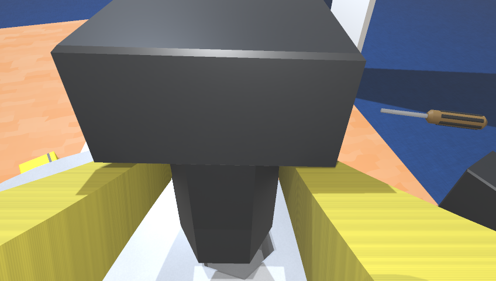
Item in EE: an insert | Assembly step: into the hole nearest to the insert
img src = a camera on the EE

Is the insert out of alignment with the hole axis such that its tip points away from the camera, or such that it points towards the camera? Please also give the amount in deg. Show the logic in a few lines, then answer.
If it were straight, the insert would be seen about 30° from end-on
It's seen about 35° from end-on
Its back end leans 35 - 30 = 5° away from the camera, so its tip points towards the camera
Answer: 5° towards
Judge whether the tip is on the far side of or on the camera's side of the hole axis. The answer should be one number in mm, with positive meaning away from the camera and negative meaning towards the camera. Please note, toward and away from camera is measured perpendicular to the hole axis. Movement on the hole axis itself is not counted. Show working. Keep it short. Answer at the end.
Tip at [226, 227], hole at [235, 238]
Gap along the axis ≈ 23.9 mm
Pushed straight in, it lands at [228, 251]
Its miss has a component of 12.4 px towards the camera
Scale that way ≈ 1.83 px/mm
Offset = 12.4 / 1.83 = 6.8 mm
Answer: -6.8
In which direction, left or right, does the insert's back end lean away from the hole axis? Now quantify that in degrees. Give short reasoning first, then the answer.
Tip at [226, 227]
50 mm back along its center line: [224, 142]
If it were straight, that would be at [218, 151]
The difference has a component of 6.0 px right
At about 2.92 px/mm, that's 6.0 / 2.92 = 2.1 mm
Its back end leans asin(2.1 / 50) = 2° that way, so its tip points left
Answer: 2° right
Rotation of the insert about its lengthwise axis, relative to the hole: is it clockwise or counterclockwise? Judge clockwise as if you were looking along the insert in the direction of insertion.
Counterclockwise
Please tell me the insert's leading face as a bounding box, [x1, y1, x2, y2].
[185, 198, 266, 262]
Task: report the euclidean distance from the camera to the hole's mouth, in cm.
16.8 cm
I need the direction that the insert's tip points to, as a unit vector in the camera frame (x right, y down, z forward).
[-0.03, 0.77, 0.63]
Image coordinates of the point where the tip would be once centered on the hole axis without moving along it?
[234, 213]
